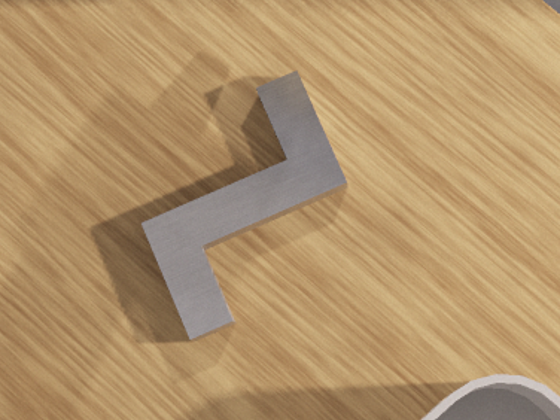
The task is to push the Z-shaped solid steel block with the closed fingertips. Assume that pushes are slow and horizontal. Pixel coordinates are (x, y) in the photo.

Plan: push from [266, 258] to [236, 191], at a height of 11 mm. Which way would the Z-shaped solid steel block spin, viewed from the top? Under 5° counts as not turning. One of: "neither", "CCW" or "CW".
neither
